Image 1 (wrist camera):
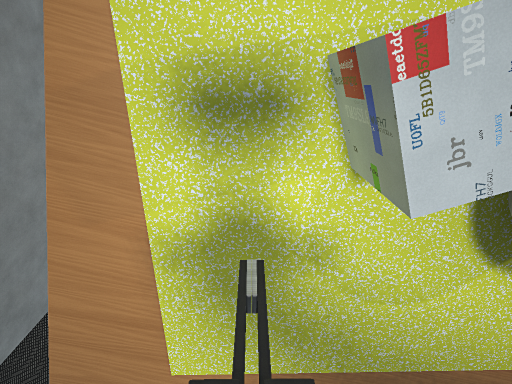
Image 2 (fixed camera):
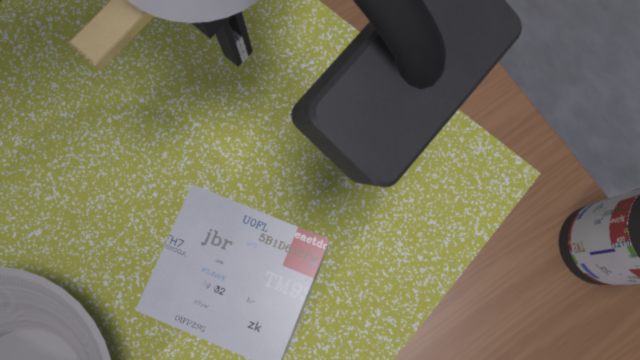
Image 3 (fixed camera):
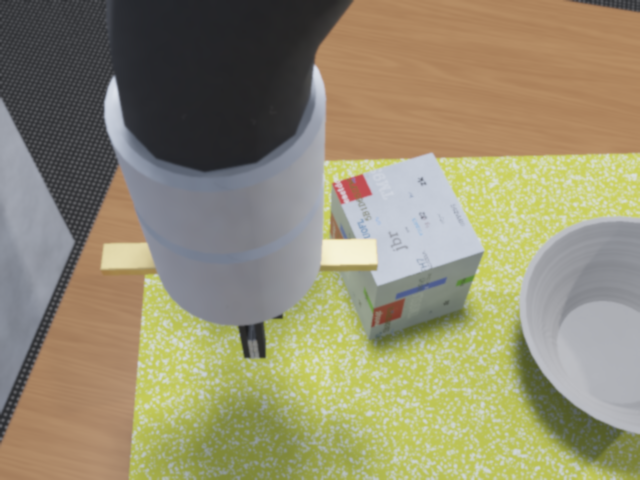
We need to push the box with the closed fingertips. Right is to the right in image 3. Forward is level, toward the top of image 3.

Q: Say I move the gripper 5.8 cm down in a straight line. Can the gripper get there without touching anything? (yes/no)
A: yes
